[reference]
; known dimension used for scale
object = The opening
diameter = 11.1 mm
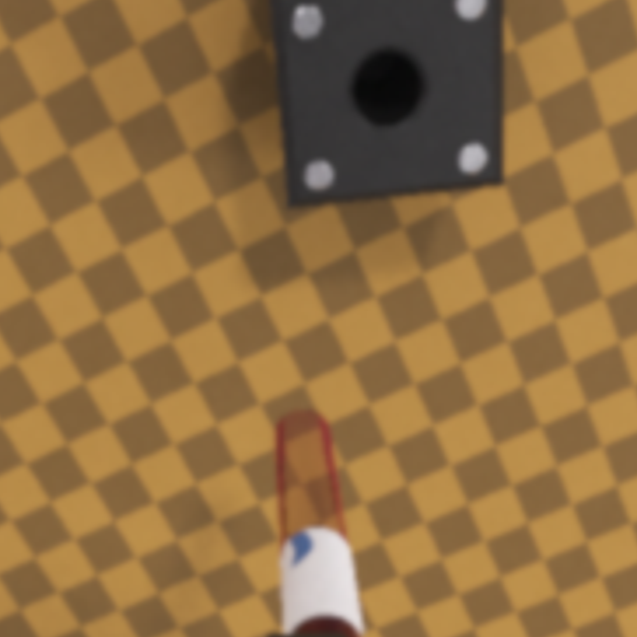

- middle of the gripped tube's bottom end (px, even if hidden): (302, 433)
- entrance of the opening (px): (387, 90)
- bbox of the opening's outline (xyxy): [352, 52, 422, 127]
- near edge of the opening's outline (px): (381, 53)
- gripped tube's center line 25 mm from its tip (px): (309, 497)

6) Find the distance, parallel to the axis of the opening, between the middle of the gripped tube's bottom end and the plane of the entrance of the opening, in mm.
Can't tell exactly when looking along the axis: probably 21 to 45 mm. A side view would settle it.
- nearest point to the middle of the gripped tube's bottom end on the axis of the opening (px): (410, 141)
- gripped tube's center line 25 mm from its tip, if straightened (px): (308, 506)

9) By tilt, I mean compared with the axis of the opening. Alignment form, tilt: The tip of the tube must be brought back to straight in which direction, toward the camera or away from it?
The tip must be brought back 3° toward the camera.

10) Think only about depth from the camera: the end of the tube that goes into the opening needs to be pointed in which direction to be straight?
Toward the camera

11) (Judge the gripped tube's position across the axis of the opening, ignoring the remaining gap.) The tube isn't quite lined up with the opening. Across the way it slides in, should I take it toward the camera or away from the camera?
toward

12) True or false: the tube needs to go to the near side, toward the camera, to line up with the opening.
True
